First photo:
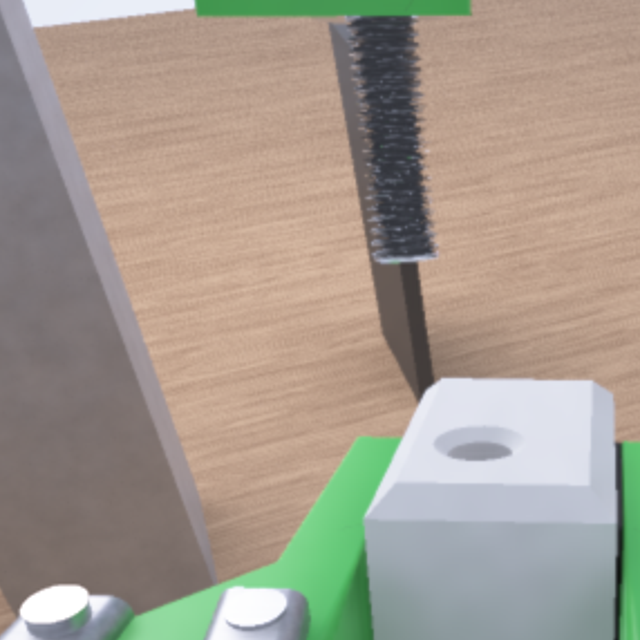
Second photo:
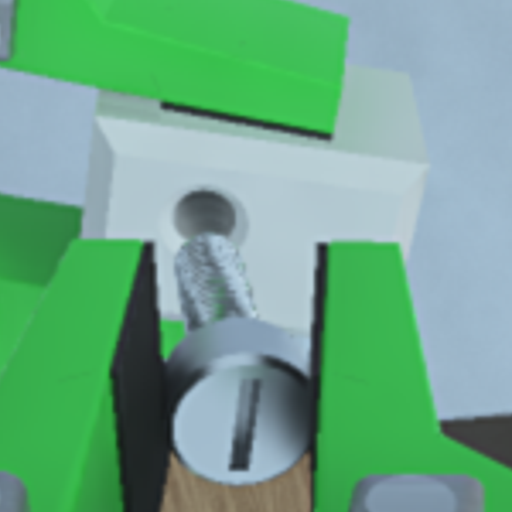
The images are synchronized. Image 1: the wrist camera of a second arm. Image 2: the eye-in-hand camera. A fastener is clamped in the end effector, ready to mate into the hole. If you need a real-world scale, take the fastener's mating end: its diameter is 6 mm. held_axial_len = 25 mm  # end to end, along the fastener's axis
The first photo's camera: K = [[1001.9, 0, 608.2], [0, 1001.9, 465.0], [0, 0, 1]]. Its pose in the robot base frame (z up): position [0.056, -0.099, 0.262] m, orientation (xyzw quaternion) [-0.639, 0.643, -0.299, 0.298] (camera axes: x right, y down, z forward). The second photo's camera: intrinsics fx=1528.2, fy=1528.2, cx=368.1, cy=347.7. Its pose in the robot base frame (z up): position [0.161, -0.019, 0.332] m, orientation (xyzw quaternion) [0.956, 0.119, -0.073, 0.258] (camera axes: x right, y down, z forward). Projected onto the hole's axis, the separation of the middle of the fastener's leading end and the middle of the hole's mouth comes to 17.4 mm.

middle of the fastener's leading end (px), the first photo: [407, 259]
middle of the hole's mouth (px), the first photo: [479, 442]
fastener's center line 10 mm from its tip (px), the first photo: [394, 139]
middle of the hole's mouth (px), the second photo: [203, 224]
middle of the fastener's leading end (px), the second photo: [207, 263]
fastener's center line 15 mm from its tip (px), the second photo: [228, 352]
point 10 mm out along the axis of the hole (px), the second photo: [201, 277]
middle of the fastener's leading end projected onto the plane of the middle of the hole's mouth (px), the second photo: [210, 171]
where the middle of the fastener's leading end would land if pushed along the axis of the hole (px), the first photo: [418, 441]
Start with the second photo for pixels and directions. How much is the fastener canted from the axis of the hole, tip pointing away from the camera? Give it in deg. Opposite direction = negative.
3
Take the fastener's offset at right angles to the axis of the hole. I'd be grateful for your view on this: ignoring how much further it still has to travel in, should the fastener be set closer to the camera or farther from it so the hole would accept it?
farther
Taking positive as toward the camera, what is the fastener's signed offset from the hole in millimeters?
+6 mm
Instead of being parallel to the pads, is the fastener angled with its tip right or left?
left
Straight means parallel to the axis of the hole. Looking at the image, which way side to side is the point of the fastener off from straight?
Left
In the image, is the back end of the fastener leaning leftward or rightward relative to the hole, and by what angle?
Rightward, 7°
